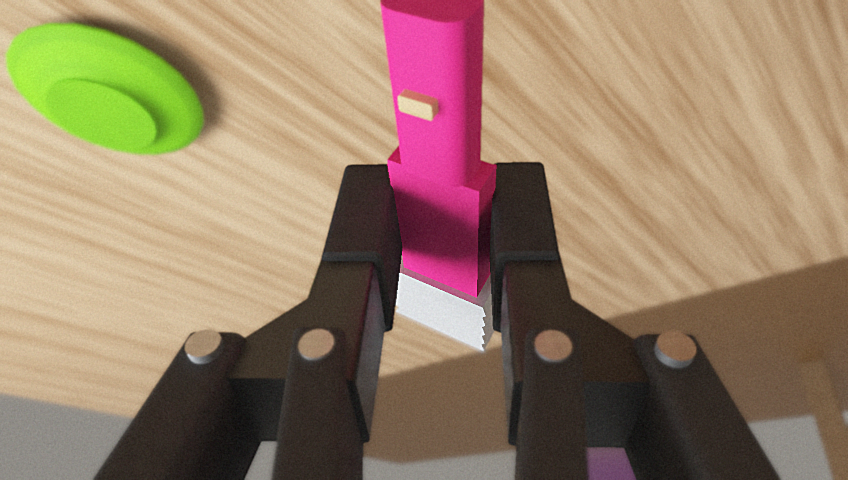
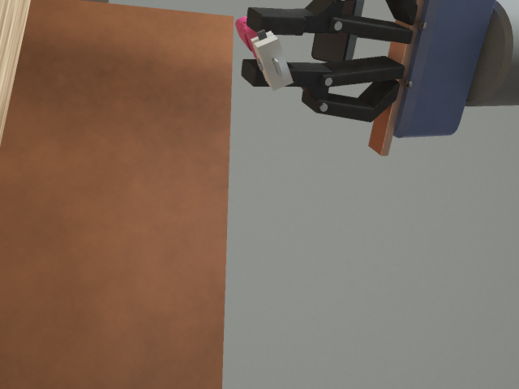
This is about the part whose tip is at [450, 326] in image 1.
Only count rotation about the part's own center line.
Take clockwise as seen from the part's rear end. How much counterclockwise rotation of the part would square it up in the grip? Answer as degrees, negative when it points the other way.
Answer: 26
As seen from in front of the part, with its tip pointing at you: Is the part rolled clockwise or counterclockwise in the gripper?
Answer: counterclockwise
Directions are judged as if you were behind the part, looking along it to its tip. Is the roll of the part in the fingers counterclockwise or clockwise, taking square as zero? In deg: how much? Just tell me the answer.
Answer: clockwise, 26°
